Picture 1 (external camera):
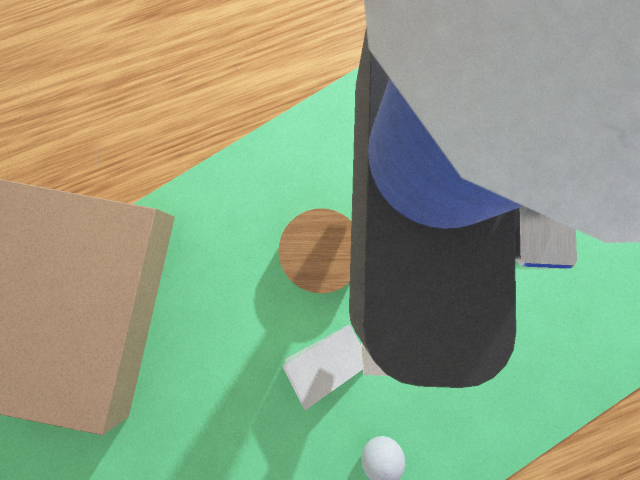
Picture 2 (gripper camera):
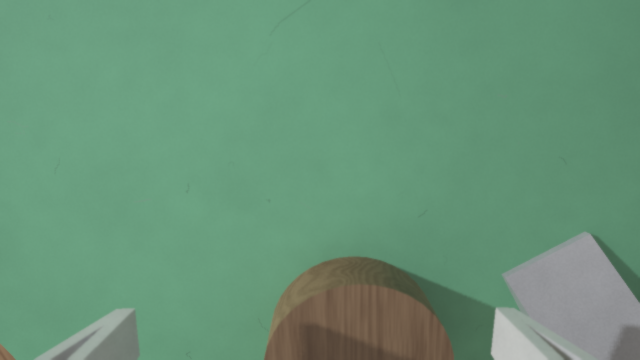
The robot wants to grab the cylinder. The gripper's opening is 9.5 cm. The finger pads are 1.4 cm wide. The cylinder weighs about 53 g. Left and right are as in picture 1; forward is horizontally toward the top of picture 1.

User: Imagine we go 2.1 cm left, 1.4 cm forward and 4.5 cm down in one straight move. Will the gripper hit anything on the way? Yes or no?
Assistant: Yes
